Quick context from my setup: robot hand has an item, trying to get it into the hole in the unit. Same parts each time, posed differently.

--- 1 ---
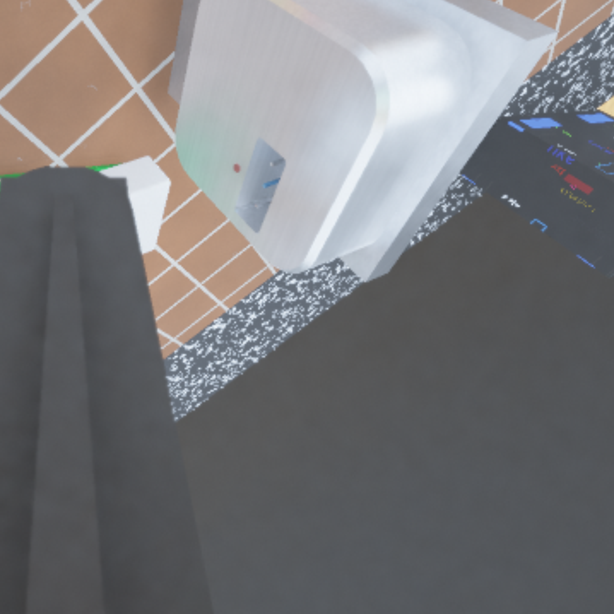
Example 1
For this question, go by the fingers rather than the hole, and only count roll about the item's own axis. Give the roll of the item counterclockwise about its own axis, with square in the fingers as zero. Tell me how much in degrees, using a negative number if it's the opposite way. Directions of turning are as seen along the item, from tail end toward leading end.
-2

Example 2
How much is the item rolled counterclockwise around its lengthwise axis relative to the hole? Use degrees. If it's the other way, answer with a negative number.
-2

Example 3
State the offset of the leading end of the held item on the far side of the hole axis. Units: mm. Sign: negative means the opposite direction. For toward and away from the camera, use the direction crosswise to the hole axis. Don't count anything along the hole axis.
4

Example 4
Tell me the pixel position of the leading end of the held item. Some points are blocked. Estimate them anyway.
(152, 204)

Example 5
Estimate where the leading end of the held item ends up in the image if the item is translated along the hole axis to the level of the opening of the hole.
(242, 174)

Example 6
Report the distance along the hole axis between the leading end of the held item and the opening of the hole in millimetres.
23 mm

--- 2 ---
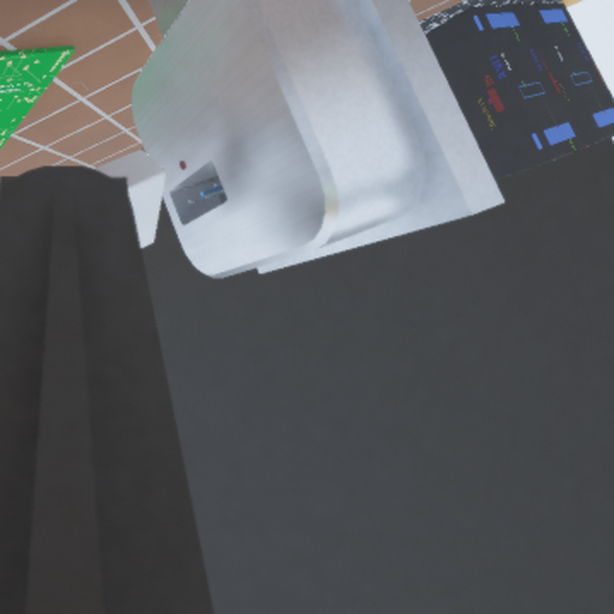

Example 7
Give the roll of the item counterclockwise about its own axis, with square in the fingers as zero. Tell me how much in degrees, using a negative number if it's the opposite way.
0

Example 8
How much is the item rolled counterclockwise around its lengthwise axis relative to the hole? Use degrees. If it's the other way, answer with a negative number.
32

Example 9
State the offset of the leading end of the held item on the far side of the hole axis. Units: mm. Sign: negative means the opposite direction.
0

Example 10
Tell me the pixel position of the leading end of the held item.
(148, 197)

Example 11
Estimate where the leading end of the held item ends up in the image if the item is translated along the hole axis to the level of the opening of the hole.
(191, 184)

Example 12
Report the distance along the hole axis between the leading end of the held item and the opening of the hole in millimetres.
11 mm

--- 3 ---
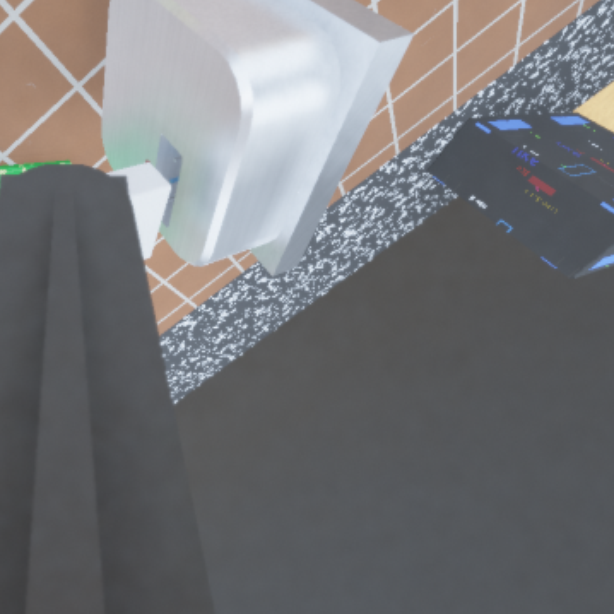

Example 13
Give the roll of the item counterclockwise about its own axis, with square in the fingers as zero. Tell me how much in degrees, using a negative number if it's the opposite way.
0

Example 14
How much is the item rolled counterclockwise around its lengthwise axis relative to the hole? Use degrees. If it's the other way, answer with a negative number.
0

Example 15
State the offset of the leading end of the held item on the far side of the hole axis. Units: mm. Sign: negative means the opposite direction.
-4

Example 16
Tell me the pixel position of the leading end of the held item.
(150, 211)

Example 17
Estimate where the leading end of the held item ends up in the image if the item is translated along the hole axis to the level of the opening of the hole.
(179, 202)

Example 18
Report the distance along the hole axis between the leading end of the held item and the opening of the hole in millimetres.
7 mm
